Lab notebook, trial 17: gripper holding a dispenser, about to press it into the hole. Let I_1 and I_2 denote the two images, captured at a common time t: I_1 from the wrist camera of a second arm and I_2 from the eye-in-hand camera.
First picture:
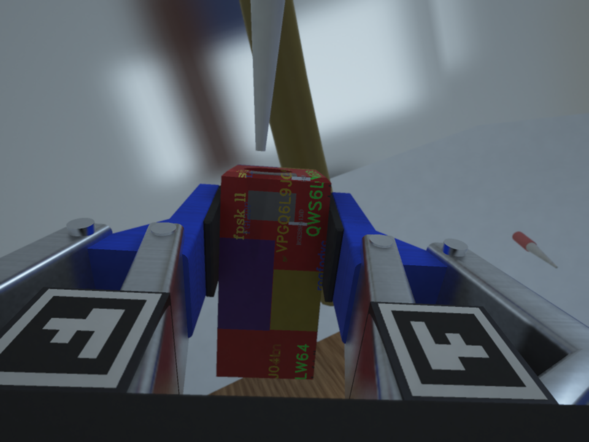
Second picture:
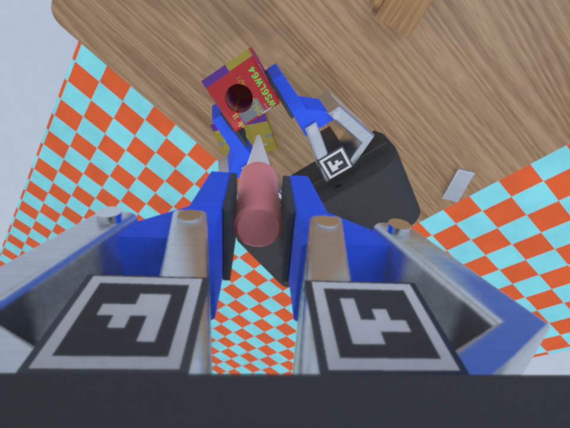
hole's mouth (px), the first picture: (268, 170)
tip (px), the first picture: (260, 150)
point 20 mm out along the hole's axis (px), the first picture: (272, 95)
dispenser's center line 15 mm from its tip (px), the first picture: (263, 79)
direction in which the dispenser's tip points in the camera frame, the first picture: [-0.07, 0.97, 0.24]
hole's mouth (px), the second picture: (239, 98)
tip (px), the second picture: (258, 137)
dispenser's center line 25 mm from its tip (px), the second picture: (258, 152)
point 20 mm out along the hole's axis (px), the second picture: (236, 105)
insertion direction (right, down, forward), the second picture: [-0.06, -0.45, 0.89]
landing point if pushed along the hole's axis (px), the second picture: (258, 134)
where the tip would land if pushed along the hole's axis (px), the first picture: (259, 176)

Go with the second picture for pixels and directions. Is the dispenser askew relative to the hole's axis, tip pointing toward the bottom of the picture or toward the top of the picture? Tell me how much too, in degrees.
1° up

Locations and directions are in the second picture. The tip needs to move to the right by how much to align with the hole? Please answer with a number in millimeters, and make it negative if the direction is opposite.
-8.9

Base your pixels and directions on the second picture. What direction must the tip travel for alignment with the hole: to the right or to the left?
left

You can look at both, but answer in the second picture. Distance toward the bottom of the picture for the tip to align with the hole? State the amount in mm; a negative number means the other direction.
-17.7

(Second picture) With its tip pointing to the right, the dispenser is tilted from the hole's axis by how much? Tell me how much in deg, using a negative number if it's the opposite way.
-1
